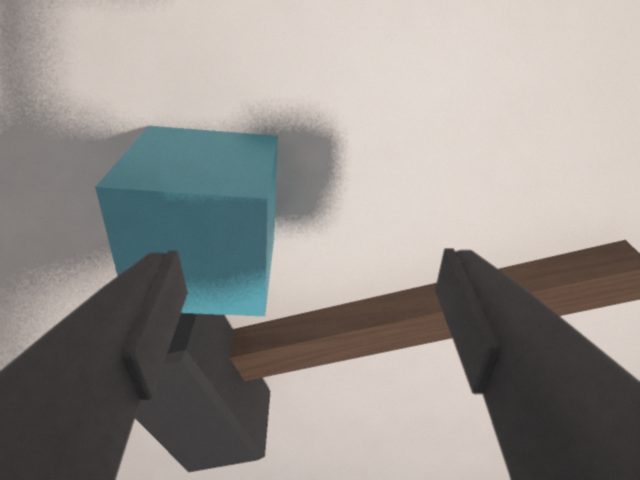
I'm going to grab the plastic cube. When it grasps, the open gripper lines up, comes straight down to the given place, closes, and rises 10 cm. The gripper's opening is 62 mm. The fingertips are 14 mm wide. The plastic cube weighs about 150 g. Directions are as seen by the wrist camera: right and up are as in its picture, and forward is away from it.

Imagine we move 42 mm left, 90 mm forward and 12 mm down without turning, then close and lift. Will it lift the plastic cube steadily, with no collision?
No
